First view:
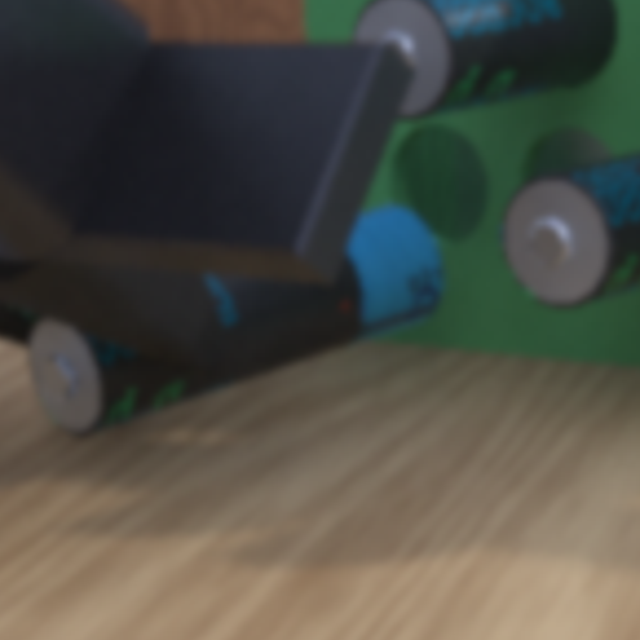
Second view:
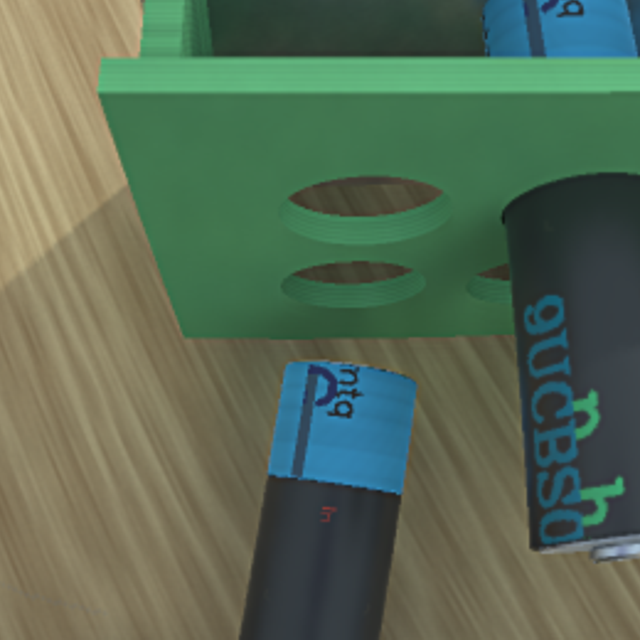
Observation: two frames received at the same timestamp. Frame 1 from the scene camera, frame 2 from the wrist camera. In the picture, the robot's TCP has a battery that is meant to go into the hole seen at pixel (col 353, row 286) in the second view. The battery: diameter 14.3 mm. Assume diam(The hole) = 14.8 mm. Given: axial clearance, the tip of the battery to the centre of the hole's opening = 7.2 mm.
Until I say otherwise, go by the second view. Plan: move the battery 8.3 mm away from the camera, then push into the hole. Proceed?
No. That move goes the wrong way. Tilt the battery's tail end 9° right and 5° toward the camera, pivoting on its tip. Shift the battery 8.3 mm toward the camera. Then push it straight in.
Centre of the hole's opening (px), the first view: (438, 184)
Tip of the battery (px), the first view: (404, 263)
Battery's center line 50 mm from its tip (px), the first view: (64, 375)
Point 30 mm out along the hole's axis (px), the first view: (270, 225)
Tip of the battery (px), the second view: (351, 373)
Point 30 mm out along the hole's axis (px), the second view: (359, 581)
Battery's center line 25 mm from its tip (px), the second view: (315, 601)
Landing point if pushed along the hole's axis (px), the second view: (350, 310)
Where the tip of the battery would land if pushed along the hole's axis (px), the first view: (442, 253)
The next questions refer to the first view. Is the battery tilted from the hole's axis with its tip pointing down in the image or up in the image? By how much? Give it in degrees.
Up, 3°
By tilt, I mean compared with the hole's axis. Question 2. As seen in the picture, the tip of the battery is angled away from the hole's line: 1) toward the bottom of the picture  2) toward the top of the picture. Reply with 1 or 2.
2
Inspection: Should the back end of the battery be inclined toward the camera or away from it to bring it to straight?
The back end should be inclined 10° toward the camera.
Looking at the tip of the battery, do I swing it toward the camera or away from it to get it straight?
Away
